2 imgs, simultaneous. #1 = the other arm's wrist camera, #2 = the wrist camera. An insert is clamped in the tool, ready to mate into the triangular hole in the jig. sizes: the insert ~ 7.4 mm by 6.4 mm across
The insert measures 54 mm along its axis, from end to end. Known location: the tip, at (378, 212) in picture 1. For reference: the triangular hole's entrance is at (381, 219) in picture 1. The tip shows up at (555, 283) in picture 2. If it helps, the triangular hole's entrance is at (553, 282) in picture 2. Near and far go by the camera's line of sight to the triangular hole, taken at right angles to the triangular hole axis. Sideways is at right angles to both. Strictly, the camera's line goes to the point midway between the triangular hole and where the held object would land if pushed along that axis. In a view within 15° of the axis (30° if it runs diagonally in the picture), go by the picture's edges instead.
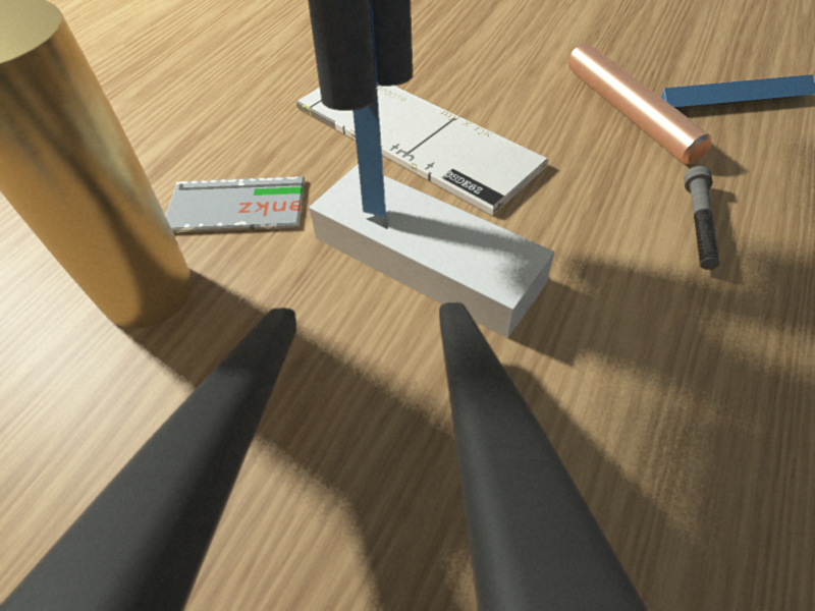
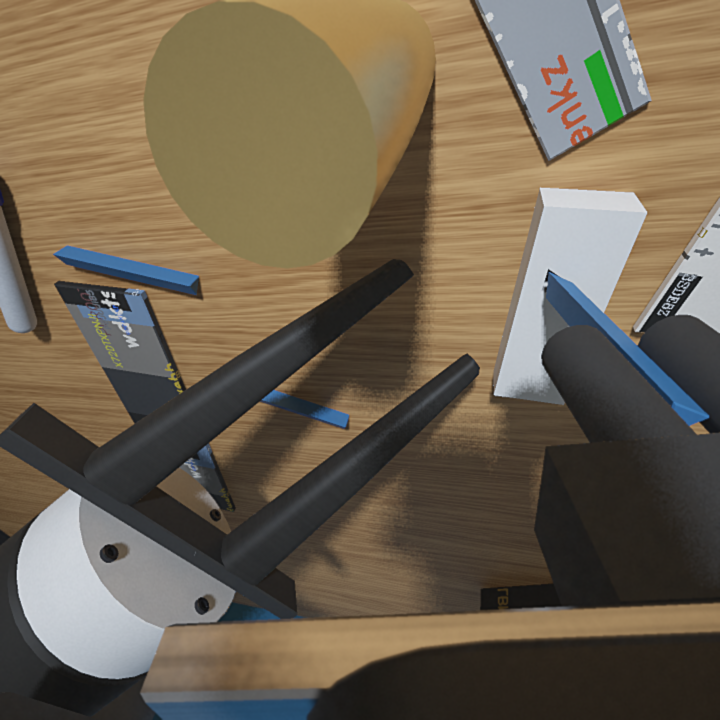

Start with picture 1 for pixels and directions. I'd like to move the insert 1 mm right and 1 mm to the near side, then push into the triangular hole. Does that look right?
Not yet. Swing the insert's back end 14.5° to the near side, pivoting on its tip. Turn it 7.4° clockwise, as seen from its back end. Then make that move, and guide it straight in.
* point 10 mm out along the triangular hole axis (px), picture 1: (378, 191)
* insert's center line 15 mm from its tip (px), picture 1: (374, 160)
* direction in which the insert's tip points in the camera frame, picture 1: [0.04, 0.79, 0.62]
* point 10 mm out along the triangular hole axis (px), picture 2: (557, 302)
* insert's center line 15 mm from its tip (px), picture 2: (578, 308)
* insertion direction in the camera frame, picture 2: [0.22, -0.65, 0.73]
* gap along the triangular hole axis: 2 mm
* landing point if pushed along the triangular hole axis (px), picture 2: (554, 279)
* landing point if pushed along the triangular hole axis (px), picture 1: (378, 218)
